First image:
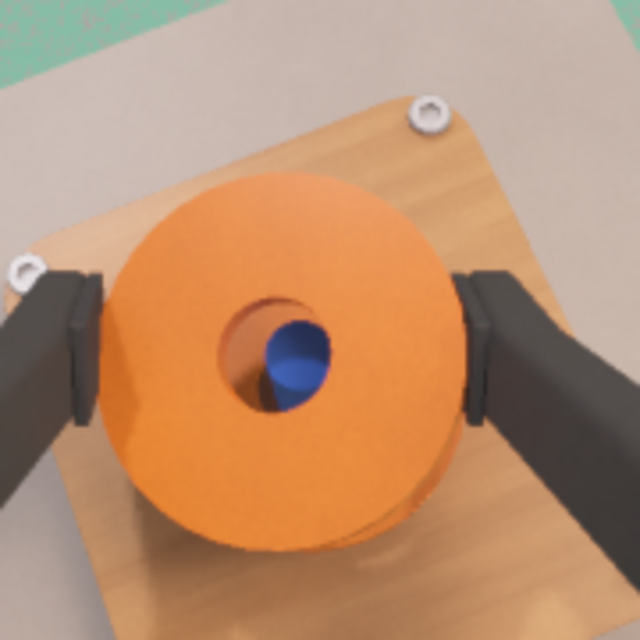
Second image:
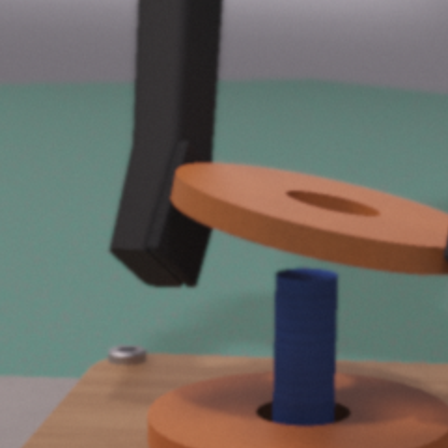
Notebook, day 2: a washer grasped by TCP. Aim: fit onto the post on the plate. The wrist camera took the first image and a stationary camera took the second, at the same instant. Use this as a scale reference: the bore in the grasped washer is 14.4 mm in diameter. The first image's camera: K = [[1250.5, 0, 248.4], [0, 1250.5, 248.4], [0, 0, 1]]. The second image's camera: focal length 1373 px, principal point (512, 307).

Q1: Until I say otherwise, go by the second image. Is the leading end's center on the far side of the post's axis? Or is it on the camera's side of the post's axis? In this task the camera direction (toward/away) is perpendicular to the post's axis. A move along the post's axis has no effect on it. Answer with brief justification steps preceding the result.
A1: The second image: leading end at (327, 230), post at (306, 274)
The first image: leading end at (281, 359), post at (300, 354)
Let g be the gap along the axis, d the offset away from the second image's camera, and s the offset to the right in the second image
s ≈ 2.9 mm
In the second image it looks 6.6 mm out along the axis: 0.98 g + 0.2 d = 6.6
In the first image it looks -0.2 mm out along the axis: 0.23 g - 0.94 d - 0.26 s = -0.2
Solving: g = 6.5 mm, d = 1.0 mm
=> far side
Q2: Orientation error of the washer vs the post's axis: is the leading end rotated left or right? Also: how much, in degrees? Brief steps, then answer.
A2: Leading end at (327, 230)
10 mm back along its center line: (341, 165)
If it were straight, that would be at (329, 164)
The difference has a component of 12.3 px right
At about 6.8 px/mm, that's 12.3 / 6.8 = 1.8 mm
Its back end leans asin(1.8 / 10) = 10° that way, so its leading end points left
=> left, 10°
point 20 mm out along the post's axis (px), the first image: (293, 314)
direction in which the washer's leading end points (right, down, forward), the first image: [0.25, 0.24, 0.94]
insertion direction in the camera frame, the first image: [0.08, 0.31, 0.95]
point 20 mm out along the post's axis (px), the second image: (310, 140)
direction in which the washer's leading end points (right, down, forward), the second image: [-0.24, 0.95, 0.20]
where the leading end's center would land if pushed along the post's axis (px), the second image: (326, 273)
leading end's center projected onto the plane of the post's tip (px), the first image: (284, 371)
